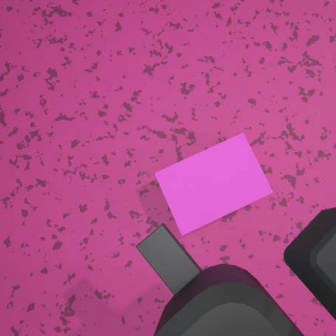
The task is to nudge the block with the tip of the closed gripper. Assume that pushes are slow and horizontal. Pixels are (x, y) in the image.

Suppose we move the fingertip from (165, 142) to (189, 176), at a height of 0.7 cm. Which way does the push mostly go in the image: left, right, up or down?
down

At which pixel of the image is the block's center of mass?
(212, 183)

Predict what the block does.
It slides, and turns counterclockwise by about 20° (seen from above).
